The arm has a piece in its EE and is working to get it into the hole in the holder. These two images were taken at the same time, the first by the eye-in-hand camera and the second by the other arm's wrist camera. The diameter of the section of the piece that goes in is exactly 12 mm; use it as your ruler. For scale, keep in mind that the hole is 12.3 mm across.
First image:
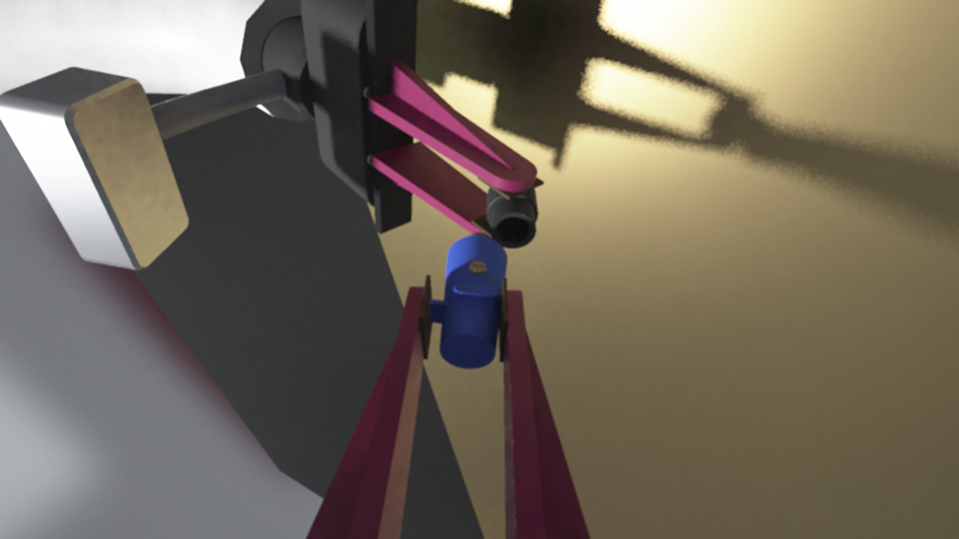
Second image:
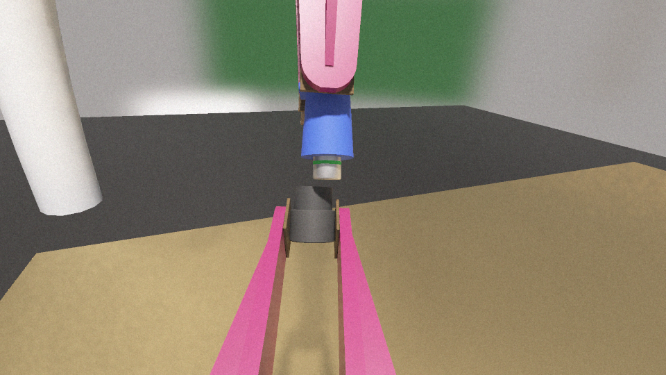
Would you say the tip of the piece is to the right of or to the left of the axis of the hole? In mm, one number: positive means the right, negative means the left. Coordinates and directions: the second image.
+6
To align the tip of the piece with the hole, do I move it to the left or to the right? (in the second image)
left
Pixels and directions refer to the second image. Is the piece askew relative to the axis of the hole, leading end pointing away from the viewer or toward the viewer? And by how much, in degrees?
away, 2.4°
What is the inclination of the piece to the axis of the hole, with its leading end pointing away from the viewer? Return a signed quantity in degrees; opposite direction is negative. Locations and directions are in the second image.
+2.4
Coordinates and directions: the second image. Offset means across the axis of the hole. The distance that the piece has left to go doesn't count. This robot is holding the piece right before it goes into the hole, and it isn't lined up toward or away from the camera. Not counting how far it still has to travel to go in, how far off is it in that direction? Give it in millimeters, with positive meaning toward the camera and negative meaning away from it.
+12 mm
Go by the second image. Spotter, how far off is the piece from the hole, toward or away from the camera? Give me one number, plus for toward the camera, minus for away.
+12 mm
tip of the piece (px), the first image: (479, 244)
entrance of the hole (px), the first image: (513, 231)
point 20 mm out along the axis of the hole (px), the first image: (515, 266)
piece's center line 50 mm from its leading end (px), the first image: (467, 349)
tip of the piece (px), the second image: (326, 179)
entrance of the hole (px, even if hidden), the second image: (313, 187)
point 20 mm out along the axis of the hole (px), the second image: (314, 144)
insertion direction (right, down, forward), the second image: [-0.02, 1.00, -0.07]
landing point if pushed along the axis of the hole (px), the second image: (326, 186)
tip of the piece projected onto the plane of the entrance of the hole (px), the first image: (479, 239)
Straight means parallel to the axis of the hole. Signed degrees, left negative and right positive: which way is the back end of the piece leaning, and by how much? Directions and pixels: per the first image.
-2.3°
